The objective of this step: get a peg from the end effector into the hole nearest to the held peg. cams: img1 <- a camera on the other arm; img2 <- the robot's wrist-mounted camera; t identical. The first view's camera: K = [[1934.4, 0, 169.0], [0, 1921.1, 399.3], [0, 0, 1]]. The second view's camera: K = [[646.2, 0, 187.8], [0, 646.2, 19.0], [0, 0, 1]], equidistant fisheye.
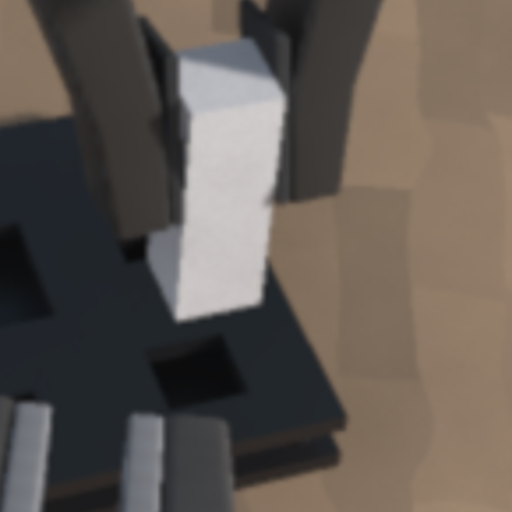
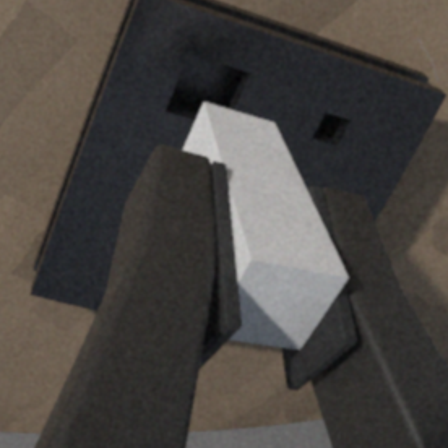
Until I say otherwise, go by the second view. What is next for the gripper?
It's lined up and straight, so push it straight in.
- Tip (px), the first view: [203, 281]
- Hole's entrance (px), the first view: [196, 371]
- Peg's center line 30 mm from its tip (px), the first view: [218, 121]
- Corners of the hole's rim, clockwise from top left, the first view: [142, 350], [221, 332], [250, 392], [169, 411]
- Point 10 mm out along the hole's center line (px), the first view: [199, 326]
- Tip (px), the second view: [224, 144]
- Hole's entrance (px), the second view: [207, 92]
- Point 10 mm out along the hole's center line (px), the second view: [215, 117]
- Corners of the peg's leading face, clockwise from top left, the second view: [204, 101], [274, 122], [244, 184], [175, 166]
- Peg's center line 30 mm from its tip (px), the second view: [263, 265]
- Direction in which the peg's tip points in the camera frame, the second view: [-0.11, -0.33, 0.94]
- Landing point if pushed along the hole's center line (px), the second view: [207, 92]
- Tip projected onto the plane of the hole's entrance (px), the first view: [196, 371]
